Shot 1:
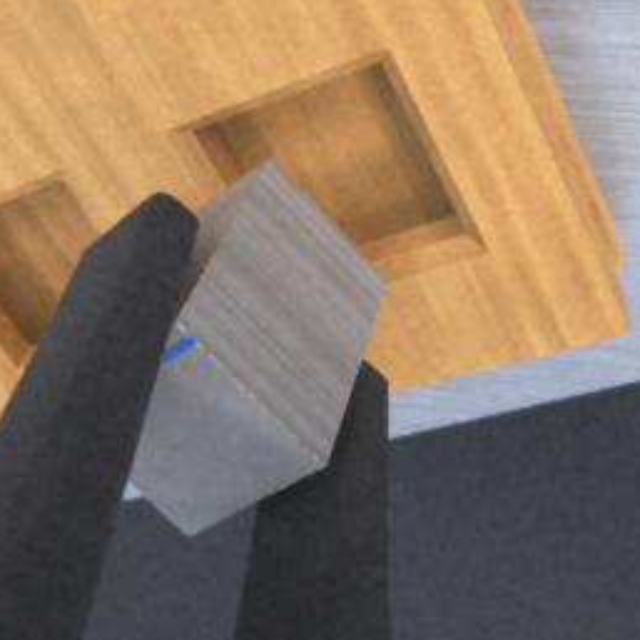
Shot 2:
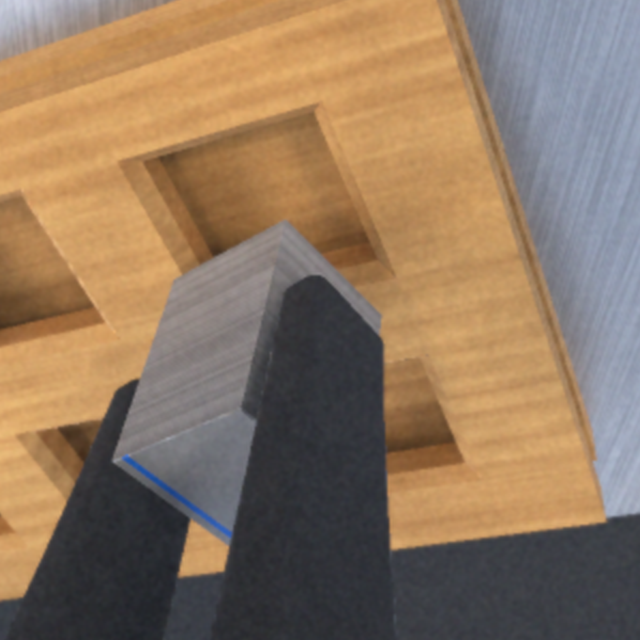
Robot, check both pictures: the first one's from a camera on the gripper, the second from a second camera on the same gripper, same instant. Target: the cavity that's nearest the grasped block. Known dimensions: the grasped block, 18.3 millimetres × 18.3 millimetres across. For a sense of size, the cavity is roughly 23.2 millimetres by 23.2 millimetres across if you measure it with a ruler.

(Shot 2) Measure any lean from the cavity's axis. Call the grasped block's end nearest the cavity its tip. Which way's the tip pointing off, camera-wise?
Toward the camera.
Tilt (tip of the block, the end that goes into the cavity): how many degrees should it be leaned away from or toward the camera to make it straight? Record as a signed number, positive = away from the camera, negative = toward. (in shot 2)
5°
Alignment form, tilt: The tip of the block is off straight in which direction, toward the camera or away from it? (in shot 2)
The tip is off straight by 5° toward the camera.
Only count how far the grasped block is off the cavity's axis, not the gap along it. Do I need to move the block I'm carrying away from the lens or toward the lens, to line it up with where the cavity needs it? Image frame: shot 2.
I need to move it toward the lens.
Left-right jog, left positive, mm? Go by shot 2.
4.3 mm
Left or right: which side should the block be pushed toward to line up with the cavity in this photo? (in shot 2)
left
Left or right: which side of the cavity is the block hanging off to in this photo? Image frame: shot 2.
right
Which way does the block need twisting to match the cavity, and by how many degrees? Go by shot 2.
Clockwise, 17°
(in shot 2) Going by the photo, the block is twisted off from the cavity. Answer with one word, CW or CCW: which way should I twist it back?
CW
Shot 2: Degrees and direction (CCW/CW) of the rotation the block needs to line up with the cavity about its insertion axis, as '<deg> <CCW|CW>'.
17 CW
